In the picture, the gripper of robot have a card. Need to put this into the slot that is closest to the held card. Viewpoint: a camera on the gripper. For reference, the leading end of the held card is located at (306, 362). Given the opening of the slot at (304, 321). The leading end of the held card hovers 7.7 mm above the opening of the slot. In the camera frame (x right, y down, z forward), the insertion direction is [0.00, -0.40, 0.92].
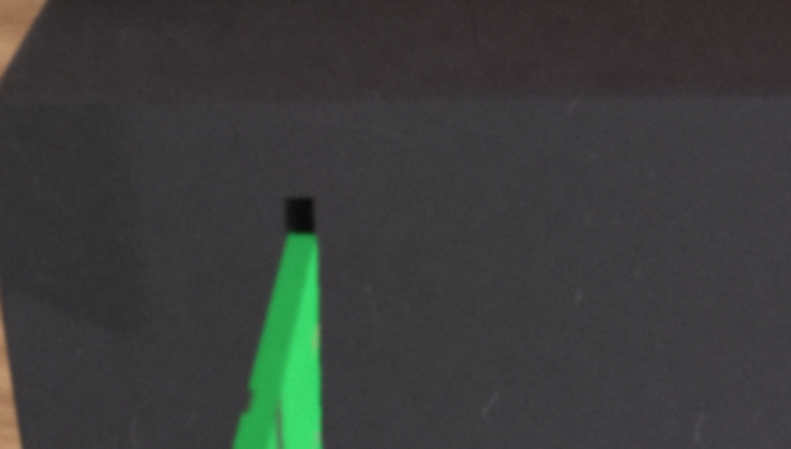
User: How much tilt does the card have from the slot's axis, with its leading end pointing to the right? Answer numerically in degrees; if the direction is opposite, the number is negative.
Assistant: 4
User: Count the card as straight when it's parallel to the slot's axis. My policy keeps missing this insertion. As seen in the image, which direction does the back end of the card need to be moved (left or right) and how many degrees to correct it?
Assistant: Right, 4 degrees
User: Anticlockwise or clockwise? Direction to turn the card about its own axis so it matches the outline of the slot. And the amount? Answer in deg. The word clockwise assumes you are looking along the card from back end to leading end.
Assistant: anticlockwise, 1°
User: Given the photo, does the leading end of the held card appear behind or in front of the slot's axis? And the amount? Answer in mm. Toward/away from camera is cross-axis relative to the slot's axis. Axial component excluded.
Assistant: in front, 2 mm
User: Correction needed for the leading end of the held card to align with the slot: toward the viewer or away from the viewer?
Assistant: away
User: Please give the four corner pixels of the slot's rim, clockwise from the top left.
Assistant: (283, 197), (313, 197), (323, 435), (295, 435)
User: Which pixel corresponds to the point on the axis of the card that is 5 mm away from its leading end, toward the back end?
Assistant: (297, 403)
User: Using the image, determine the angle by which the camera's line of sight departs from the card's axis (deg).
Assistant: 38°
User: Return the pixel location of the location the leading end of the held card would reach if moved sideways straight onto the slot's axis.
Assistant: (298, 379)
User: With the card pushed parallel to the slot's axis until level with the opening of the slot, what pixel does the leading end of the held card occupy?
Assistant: (311, 305)
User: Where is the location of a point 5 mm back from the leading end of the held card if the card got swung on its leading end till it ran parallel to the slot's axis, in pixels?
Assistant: (302, 403)
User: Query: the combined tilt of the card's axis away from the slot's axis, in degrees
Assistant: 4°
